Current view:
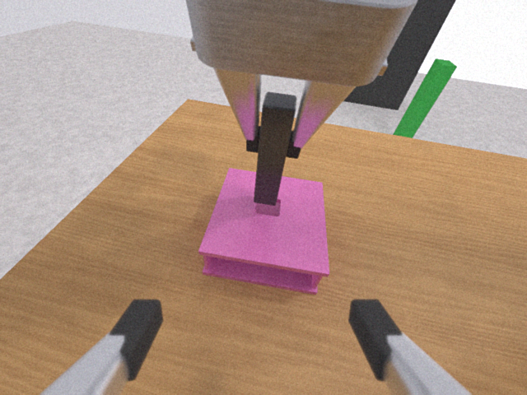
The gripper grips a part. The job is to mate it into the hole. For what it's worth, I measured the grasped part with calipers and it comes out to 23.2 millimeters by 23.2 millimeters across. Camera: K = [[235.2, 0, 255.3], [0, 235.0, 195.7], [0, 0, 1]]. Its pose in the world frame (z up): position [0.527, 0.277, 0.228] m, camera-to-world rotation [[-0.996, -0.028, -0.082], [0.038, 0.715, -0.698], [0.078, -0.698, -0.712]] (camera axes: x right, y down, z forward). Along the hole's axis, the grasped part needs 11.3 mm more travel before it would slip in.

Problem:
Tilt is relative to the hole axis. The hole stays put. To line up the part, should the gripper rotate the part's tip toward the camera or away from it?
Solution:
Rotate the tip 2.8° toward the camera.
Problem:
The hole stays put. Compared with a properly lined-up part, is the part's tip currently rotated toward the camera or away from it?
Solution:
The tip is rotated 2.8° away from the camera.
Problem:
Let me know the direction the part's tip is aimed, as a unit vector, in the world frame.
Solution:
[-0.01, -0.05, -1.00]
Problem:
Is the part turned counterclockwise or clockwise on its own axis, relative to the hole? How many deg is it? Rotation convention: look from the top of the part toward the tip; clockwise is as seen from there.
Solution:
0.0°
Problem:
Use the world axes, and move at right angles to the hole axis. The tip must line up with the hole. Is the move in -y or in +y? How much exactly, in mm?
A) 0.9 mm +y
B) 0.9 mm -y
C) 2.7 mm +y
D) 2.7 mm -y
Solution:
C
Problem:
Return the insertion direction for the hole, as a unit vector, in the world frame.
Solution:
[0.00, 0.00, -1.00]
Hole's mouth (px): [268, 205]
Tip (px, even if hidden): [265, 196]
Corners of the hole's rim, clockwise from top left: [258, 195], [280, 199], [279, 216], [254, 212]
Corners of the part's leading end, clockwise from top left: [257, 187], [276, 190], [274, 205], [254, 202]
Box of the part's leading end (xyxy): [254, 187, 276, 205]
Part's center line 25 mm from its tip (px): [268, 179]
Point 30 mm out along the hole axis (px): [271, 185]
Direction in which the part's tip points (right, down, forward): [-0.07, 0.66, 0.74]
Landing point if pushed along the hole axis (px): [264, 203]
